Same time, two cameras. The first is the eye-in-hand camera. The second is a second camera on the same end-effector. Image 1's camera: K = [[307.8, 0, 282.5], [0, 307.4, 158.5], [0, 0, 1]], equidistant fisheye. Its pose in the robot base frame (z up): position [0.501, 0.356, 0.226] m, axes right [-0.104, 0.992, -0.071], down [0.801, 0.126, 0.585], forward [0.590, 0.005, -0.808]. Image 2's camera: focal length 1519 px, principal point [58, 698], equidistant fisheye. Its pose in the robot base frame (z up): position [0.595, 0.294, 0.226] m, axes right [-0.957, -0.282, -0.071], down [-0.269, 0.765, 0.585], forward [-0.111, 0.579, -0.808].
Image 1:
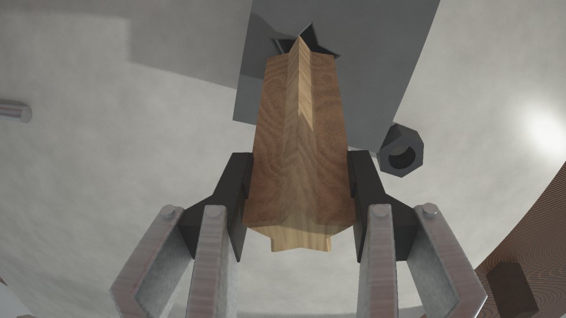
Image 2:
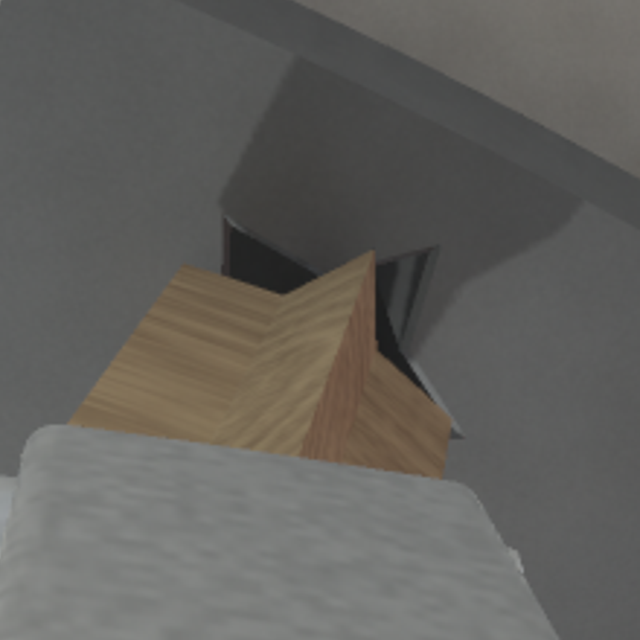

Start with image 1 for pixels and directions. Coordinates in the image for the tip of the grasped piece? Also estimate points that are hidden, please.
[300, 64]

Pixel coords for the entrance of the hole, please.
[302, 57]

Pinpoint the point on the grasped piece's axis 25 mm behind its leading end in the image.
[300, 88]

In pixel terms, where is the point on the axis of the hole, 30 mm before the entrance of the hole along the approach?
[301, 74]

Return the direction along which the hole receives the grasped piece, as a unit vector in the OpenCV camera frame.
[0.07, -0.59, 0.81]

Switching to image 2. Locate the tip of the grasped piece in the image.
[297, 375]

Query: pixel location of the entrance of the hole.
[310, 366]

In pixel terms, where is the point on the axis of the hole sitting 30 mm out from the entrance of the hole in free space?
[330, 475]

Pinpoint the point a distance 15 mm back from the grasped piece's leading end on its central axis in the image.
[277, 423]

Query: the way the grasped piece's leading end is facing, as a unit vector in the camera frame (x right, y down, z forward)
[0.29, -0.55, 0.78]

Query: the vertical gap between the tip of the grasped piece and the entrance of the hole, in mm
6.0

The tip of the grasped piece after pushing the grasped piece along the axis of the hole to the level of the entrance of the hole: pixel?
[293, 356]

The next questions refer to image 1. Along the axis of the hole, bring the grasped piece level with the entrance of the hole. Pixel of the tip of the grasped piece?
[301, 61]

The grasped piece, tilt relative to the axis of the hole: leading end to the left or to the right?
Left

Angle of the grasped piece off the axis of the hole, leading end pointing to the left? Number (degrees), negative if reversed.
+2

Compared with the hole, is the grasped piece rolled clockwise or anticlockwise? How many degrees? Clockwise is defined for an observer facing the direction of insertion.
16° anticlockwise

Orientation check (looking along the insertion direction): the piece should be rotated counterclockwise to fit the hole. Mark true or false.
False

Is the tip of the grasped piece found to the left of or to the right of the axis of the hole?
Left

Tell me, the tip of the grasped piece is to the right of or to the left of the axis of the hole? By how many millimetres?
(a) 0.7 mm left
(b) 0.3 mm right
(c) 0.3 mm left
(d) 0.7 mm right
a

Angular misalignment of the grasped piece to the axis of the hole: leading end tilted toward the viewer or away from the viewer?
Toward

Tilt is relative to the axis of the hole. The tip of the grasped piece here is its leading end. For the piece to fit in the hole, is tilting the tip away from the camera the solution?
Yes

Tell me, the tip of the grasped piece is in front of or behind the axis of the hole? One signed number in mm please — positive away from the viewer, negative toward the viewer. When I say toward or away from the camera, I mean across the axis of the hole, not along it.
+2.4

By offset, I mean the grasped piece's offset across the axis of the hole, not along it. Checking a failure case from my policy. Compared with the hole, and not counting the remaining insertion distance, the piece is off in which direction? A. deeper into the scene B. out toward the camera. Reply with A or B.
A

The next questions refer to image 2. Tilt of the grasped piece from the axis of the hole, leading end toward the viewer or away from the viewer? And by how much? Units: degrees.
4° away
